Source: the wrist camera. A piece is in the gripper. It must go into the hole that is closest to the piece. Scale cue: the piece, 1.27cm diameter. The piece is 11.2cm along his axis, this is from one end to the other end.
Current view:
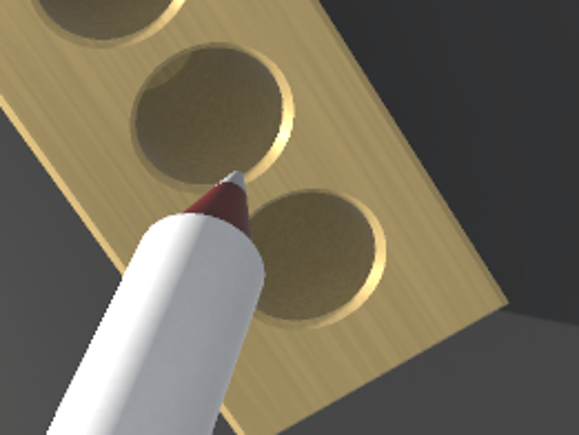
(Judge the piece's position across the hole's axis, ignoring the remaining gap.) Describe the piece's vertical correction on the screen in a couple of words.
Move it up
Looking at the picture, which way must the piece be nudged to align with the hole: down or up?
Up
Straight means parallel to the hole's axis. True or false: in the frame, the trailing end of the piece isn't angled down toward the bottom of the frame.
False
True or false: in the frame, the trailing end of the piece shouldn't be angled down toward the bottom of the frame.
True
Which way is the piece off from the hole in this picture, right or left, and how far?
Right, 3.1 mm
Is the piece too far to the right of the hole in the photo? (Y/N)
Y
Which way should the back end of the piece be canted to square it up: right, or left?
It should be canted right.
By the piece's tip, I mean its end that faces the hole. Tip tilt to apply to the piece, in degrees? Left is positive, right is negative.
+27°
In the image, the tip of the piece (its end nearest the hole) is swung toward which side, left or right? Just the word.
right
